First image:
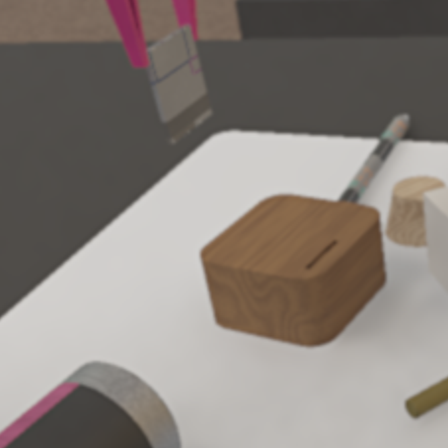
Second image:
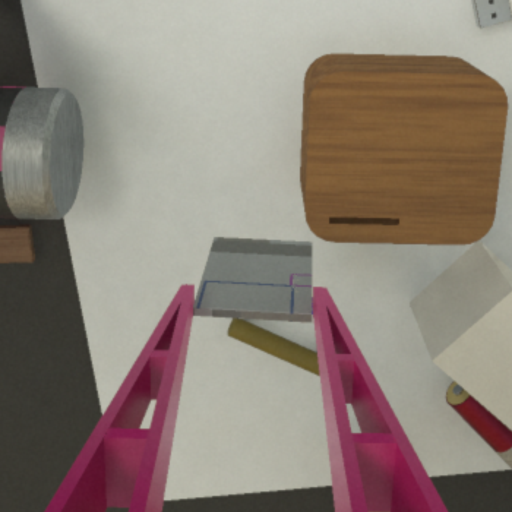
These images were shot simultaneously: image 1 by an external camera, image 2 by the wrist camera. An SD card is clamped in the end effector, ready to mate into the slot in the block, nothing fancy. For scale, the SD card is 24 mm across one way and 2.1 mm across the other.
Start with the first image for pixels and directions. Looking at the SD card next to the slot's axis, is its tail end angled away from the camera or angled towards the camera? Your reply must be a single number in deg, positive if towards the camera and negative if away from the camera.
+3.1
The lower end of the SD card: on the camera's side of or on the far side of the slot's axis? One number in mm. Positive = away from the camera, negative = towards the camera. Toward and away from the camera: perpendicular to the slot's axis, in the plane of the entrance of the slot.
-14
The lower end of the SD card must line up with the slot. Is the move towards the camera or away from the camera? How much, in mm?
away, 14 mm
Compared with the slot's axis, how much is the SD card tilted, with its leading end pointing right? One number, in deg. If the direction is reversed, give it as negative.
+2.2
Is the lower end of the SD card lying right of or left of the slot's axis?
left
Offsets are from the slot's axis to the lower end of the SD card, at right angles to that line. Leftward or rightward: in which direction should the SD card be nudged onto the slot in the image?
Rightward
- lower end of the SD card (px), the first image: (190, 128)
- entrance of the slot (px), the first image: (321, 254)
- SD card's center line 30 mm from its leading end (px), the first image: (168, 43)
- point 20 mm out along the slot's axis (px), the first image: (315, 210)
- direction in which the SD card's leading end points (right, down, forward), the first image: [0.11, 0.75, 0.66]
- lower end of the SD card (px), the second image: (262, 242)
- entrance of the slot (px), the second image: (364, 221)
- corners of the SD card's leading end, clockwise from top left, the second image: (214, 236), (311, 241), (311, 249), (214, 244)
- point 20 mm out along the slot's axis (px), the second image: (373, 247)
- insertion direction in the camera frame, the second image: [0.00, -0.25, 0.97]
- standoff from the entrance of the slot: 66 mm
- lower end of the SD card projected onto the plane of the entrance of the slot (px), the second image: (262, 155)
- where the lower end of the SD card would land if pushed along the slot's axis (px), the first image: (226, 288)
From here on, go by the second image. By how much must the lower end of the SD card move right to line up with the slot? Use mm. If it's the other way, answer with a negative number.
+30
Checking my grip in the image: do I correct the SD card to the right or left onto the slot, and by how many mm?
Right, 30 mm
